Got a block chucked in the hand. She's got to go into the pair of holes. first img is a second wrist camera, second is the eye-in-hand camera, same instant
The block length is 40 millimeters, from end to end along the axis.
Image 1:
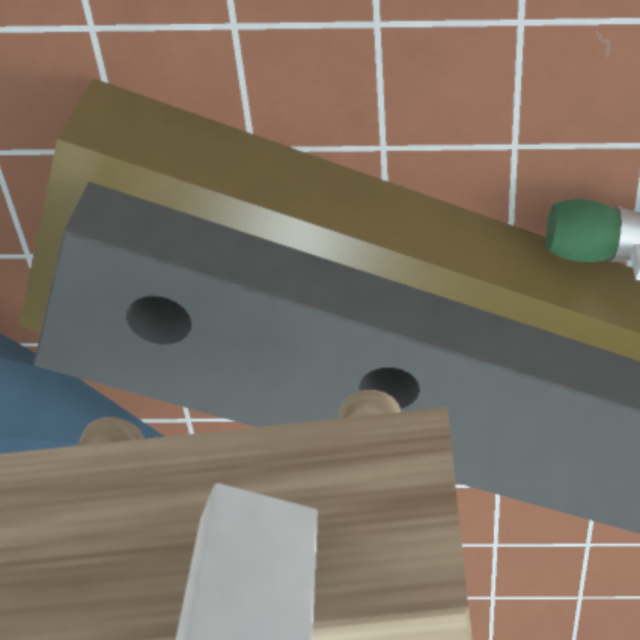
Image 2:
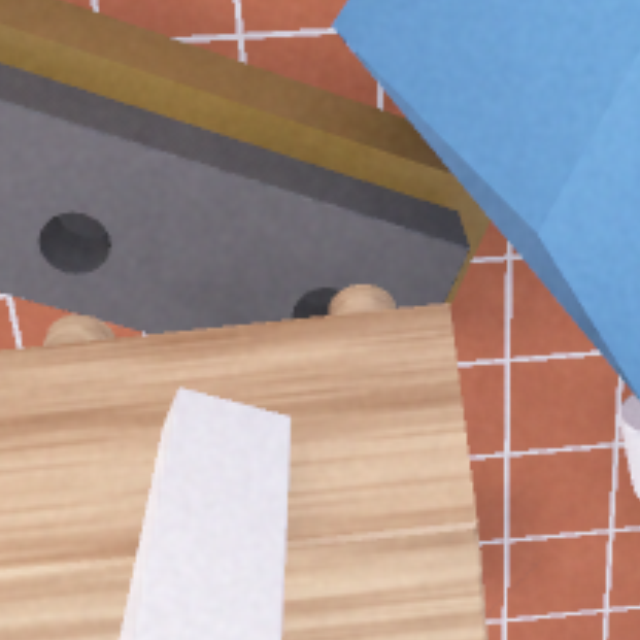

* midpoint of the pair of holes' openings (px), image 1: [277, 355]
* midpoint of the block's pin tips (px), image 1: [242, 425]
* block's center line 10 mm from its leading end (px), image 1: [232, 477]
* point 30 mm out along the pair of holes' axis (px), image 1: [245, 532]
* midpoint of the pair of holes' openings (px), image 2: [203, 281]
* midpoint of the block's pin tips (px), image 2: [222, 323]
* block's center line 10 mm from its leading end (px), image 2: [213, 380]
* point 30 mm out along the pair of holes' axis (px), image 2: [181, 423]
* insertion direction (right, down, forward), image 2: [-0.10, -0.40, 0.91]
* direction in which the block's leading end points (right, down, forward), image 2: [-0.04, -0.52, 0.85]
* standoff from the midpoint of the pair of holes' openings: 12.2 mm
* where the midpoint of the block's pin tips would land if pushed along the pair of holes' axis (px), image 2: [228, 273]
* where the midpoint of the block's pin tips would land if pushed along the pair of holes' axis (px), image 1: [255, 360]
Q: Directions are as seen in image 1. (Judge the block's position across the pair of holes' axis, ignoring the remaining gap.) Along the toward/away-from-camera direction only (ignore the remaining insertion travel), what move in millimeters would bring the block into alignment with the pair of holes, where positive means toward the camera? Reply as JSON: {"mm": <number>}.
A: {"mm": 1.7}
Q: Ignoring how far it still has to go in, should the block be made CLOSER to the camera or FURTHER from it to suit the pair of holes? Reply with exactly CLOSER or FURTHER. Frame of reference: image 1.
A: CLOSER
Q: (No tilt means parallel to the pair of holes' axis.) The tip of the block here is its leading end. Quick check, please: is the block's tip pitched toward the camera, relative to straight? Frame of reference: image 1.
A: No
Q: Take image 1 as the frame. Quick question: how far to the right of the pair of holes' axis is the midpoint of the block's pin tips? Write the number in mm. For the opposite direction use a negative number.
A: -2.9
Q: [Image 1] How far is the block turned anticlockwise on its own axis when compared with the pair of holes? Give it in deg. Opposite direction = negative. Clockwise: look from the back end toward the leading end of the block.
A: 28
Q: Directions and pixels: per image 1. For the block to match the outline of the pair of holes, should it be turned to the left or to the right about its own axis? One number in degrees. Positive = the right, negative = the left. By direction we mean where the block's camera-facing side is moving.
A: 28
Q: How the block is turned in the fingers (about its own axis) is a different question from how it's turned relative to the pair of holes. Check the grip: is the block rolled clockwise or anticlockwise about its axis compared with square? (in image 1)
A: anticlockwise
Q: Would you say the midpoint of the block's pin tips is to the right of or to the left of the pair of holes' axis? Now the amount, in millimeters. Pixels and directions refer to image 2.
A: 3.0 mm right
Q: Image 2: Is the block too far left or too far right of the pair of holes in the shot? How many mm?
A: Right, 3.0 mm
